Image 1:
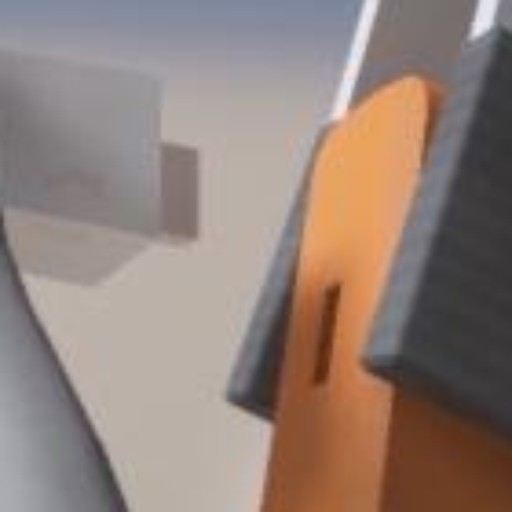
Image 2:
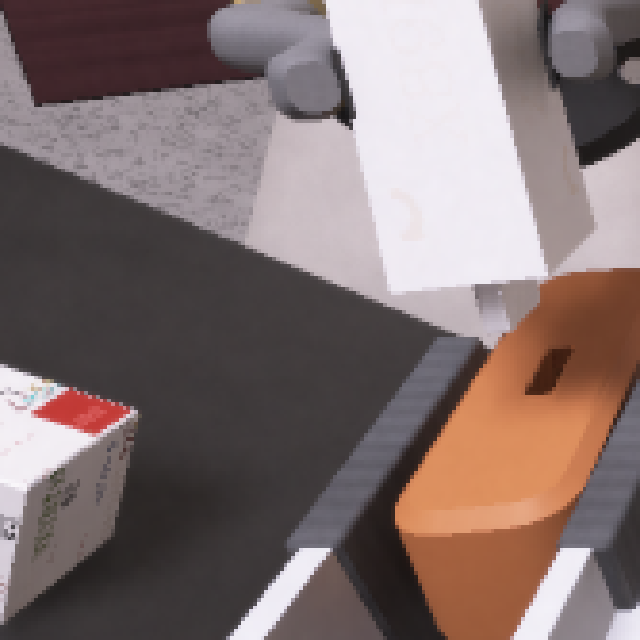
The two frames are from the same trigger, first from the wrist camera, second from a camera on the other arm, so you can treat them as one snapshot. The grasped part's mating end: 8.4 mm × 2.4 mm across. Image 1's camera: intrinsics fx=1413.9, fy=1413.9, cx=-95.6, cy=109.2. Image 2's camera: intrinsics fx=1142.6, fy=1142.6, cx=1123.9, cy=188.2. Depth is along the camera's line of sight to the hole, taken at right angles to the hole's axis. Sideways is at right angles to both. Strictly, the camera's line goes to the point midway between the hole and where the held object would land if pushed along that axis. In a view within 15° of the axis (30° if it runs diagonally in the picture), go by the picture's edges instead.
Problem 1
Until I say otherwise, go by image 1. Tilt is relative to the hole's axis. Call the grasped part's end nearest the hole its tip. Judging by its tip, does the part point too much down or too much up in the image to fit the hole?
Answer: up
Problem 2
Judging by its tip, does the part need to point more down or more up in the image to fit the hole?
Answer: down
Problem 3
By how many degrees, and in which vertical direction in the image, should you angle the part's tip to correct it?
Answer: 9° down
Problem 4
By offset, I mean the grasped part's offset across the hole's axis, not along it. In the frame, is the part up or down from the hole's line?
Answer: It's up from the line in the frame.
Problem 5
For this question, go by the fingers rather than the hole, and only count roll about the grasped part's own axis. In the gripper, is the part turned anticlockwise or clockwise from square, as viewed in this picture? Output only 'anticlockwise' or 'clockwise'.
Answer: clockwise
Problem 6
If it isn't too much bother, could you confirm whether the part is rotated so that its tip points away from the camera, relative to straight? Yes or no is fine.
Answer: Yes
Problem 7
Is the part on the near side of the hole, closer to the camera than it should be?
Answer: No
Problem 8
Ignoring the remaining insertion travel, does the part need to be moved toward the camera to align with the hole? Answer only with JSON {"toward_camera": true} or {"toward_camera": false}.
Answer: {"toward_camera": true}
